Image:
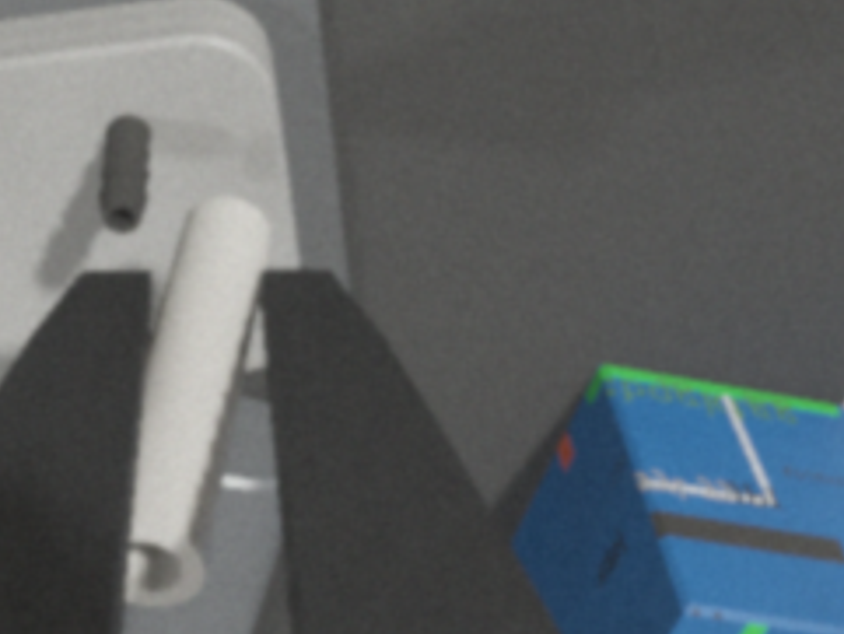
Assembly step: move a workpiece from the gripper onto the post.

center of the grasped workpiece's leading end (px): [226, 232]
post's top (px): [122, 218]
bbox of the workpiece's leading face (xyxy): [183, 195, 271, 267]
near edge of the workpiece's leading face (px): [228, 195]
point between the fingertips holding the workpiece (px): [206, 286]
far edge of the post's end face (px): [122, 234]
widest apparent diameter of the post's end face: 40 px
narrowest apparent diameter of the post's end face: 33 px
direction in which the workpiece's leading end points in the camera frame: [0.14, -0.57, 0.81]
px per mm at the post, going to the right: 9.9
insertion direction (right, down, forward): [-0.01, -0.57, 0.82]
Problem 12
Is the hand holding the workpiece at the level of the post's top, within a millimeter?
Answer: yes
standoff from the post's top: 1 mm
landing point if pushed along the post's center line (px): [226, 227]
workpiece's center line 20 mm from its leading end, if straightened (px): [230, 360]
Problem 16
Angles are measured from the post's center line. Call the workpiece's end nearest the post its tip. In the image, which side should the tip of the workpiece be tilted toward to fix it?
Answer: Left
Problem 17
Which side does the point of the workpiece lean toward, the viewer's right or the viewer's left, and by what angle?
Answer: The viewer's right, 9°
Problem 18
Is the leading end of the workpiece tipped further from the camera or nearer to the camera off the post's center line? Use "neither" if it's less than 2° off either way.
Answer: neither
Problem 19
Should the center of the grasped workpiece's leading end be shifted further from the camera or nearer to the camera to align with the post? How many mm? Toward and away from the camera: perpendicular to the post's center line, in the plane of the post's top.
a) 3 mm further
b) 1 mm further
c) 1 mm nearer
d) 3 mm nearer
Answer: c
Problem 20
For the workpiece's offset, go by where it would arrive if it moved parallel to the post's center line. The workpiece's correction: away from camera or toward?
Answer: Toward the camera.
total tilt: 9°
